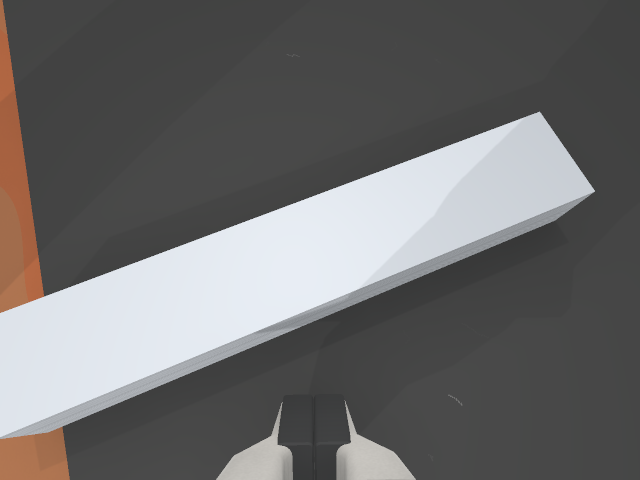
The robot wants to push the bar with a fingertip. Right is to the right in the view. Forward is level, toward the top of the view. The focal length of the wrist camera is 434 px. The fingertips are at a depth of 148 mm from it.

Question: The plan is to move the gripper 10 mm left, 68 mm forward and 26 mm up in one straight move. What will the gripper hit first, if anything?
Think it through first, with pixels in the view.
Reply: Path of the gripper's tip: (314, 429) to (285, 214)
Height above the table: 10 mm to 37 mm
After 24 mm, a finger hits the bar at (276, 324).
Answer: The bar

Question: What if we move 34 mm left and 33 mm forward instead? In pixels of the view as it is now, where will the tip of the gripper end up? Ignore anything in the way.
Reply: (221, 331)

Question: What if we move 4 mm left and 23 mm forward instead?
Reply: (303, 358)
